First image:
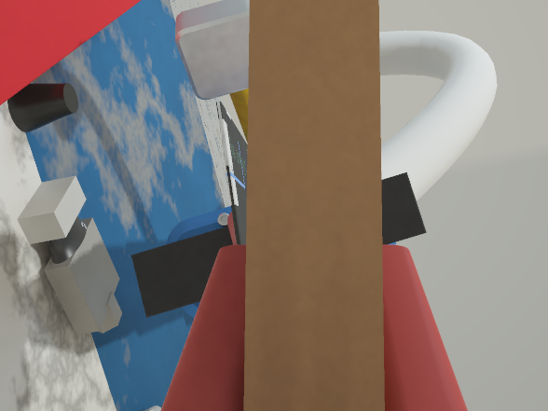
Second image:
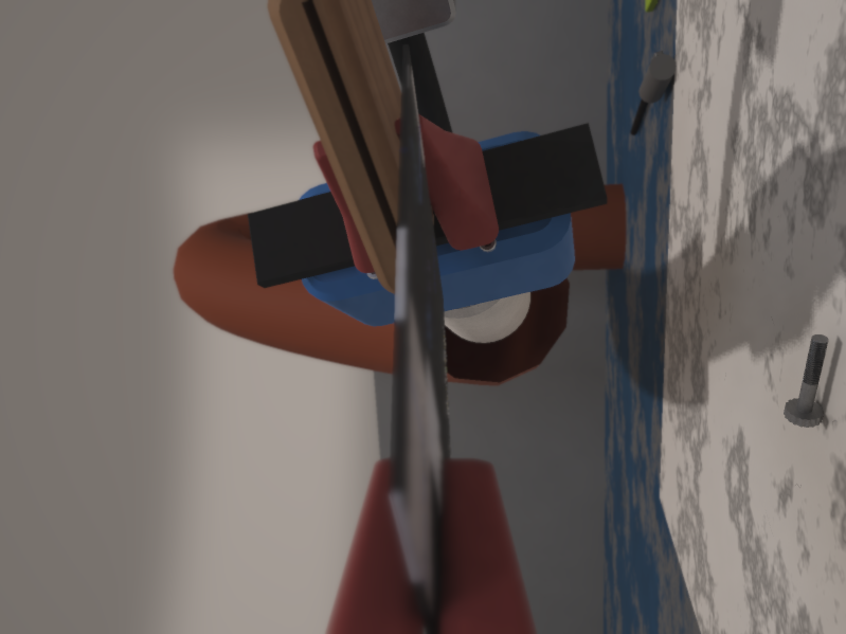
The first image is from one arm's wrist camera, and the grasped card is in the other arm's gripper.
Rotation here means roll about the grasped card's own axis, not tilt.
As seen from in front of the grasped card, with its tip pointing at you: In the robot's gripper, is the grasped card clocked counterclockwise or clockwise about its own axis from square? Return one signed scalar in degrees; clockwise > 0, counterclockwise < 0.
7
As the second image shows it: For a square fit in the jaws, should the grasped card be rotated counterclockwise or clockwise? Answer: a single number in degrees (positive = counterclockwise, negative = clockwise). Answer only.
-7
